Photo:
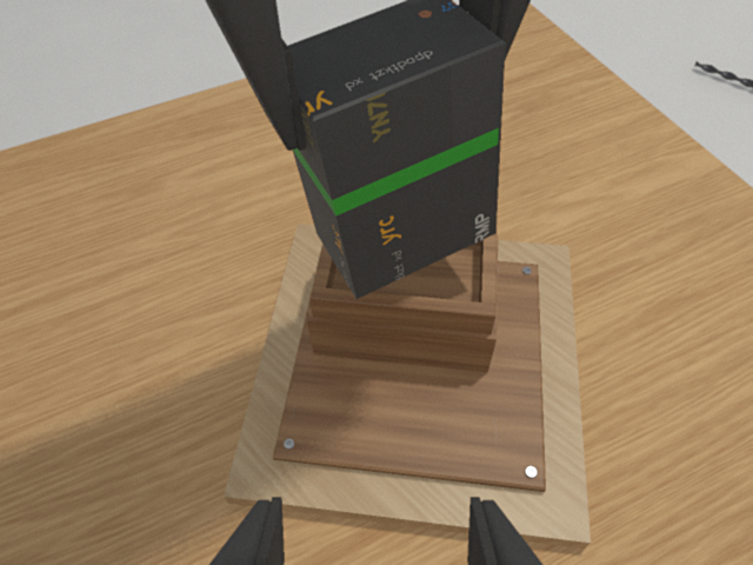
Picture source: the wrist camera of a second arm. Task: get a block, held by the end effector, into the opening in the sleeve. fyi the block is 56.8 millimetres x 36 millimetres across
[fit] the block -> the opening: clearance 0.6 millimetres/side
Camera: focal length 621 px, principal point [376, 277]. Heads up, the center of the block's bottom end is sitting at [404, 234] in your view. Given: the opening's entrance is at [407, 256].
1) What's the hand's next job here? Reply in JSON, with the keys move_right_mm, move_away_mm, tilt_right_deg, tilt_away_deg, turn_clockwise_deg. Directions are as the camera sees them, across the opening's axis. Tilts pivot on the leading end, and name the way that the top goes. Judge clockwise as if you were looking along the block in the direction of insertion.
{"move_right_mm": 1.4, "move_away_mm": -0.8, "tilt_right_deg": 6, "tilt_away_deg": -1, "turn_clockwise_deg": 34}
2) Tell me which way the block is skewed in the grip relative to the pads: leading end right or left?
right
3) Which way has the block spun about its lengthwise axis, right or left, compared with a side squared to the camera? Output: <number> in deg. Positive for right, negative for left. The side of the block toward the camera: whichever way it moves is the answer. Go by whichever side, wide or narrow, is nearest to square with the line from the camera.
23
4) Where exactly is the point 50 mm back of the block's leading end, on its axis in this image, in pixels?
[391, 128]
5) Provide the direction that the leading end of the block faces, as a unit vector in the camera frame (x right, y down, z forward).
[0.12, 0.61, 0.78]
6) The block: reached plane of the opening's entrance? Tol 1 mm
no
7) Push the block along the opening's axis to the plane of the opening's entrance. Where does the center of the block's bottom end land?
[404, 254]
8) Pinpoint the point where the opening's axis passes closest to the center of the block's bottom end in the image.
[408, 236]
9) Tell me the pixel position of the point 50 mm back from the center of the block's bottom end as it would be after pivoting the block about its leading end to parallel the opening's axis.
[407, 128]
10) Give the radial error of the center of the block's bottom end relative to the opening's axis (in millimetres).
1.6 mm
